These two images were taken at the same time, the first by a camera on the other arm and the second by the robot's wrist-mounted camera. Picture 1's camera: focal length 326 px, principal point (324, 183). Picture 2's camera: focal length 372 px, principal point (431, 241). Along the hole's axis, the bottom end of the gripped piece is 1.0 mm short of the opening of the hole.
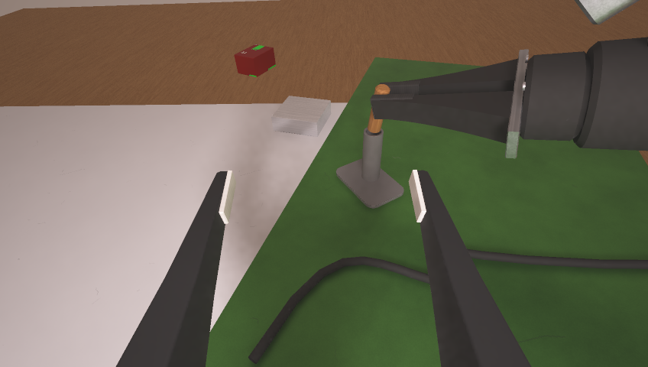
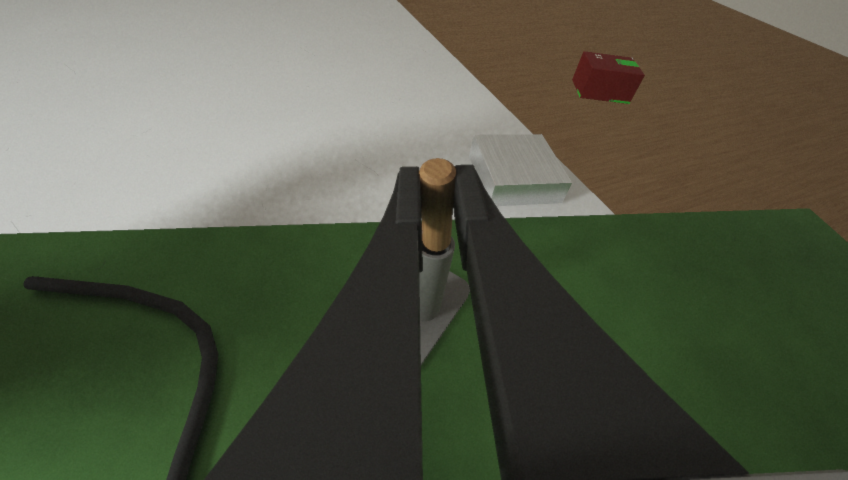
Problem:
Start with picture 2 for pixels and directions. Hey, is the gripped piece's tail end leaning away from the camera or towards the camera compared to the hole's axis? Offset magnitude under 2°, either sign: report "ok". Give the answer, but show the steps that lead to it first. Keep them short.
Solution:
Tip at (436, 240)
30 mm back along its center line: (437, 194)
If it were straight, that would be at (446, 185)
The difference has a component of 9.6 px towards the camera
At about 1.89 px/mm, that's 9.6 / 1.89 = 5.1 mm
Its tail end leans asin(5.1 / 30) = 10° that way, so its tip points away from the camera
So: Towards
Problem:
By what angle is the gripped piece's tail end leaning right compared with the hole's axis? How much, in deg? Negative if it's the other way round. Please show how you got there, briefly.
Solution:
Tip at (436, 240)
30 mm back along its center line: (437, 194)
If it were straight, that would be at (446, 185)
The difference has a component of 7.4 px left
At about 2.87 px/mm, that's 7.4 / 2.87 = 2.6 mm
Its tail end leans asin(2.6 / 30) = 5° that way, so its tip points right
So: -5
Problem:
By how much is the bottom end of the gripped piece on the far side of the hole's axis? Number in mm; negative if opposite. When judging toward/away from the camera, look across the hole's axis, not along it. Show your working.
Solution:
Picture 2: tip at (436, 240), hole at (434, 242)
Picture 1: tip at (373, 129), hole at (373, 131)
Let g be the gap along the axis, d the offset away from picture 2's camera, and s the offset to the right in picture 2
s ≈ 0.7 mm
In picture 2 it looks 0.8 mm out along the axis: 0.66 g + 0.75 d = 0.8
In picture 1 it looks 0.2 mm across the axis (right is positive): -0.89 d + 0.45 s = 0.2
Solving: g = 1.1 mm, d = 0.1 mm
So: 0.1
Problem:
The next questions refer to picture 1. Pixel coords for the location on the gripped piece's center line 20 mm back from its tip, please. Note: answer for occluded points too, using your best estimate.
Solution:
(377, 111)
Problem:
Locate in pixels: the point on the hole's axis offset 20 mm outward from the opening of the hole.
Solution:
(375, 110)
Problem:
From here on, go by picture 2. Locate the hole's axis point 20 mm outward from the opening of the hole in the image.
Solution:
(440, 207)
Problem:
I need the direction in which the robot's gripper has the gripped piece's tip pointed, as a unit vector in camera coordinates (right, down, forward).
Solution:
[0.00, 0.53, 0.85]
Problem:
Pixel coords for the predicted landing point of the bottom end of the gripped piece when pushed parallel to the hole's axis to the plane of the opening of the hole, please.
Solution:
(436, 242)
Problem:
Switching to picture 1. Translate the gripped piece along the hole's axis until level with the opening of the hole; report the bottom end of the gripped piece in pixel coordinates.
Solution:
(373, 130)
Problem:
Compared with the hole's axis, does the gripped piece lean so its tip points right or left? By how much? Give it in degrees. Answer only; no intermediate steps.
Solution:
6° left
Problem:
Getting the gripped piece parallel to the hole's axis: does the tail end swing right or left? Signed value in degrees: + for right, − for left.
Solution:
-6
